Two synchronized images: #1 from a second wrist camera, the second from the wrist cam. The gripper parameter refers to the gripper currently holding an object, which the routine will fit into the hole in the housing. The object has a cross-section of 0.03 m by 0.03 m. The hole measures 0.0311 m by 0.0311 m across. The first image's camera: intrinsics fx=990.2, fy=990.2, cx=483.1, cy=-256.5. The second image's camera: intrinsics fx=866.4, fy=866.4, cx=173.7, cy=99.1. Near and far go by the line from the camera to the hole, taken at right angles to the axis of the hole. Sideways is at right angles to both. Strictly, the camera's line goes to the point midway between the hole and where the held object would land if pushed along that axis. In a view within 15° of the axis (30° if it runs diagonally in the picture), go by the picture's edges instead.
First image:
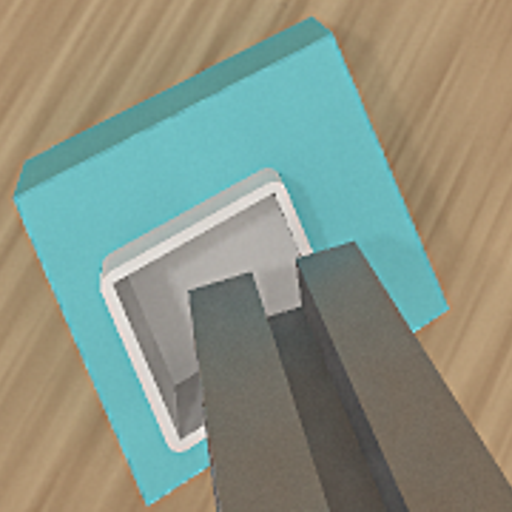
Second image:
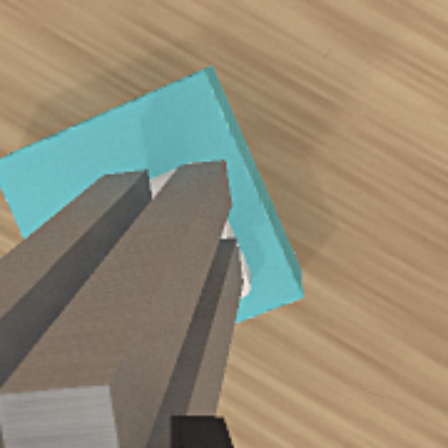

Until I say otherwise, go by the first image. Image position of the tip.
(285, 350)

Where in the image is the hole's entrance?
(228, 312)

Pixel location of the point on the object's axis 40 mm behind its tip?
(327, 475)

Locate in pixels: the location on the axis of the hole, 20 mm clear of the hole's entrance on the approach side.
(240, 363)

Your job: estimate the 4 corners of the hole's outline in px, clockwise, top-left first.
(112, 283), (274, 192), (337, 340), (180, 440)

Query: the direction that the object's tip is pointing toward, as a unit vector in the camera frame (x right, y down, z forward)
[-0.34, 0.13, 0.93]

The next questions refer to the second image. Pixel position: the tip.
(173, 228)

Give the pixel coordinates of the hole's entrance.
(161, 254)

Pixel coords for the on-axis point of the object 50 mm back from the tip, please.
(133, 294)

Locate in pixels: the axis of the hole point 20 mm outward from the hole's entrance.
(149, 278)

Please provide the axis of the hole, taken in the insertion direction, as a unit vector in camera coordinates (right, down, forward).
[0.13, -0.10, 0.99]

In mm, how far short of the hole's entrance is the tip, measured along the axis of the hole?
9 mm

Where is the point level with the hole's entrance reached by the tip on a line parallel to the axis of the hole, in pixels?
(177, 219)

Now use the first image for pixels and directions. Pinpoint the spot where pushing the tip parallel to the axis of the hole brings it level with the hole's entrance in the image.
(277, 328)

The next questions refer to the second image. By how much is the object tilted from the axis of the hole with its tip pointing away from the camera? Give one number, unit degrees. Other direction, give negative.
-1

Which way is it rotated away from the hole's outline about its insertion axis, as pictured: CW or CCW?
CW

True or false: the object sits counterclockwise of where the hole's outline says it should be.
False.

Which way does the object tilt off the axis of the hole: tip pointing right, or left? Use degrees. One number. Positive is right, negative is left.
1

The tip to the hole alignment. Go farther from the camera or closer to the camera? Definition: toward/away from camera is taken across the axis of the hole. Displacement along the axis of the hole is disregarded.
farther

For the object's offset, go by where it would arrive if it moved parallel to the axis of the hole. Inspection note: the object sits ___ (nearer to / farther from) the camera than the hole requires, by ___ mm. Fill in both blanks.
Nearer to, 10 mm
